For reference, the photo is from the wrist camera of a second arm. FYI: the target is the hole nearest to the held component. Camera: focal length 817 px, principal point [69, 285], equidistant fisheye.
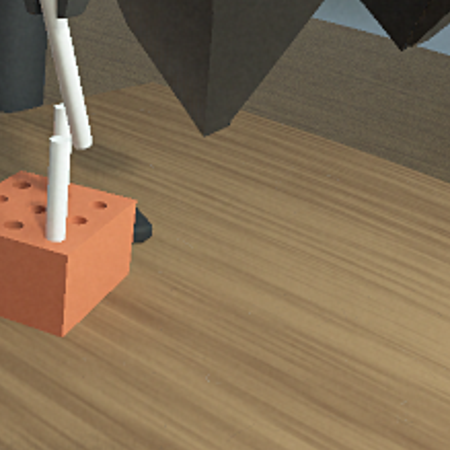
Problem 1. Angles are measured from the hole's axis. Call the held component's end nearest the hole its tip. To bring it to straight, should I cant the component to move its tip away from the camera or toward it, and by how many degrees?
Tip toward the camera, 16°
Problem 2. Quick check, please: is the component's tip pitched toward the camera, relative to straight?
No
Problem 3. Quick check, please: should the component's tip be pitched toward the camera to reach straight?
Yes
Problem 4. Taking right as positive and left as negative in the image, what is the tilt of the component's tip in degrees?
13°
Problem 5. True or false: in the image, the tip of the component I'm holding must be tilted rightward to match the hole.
False
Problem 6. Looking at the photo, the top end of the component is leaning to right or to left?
left
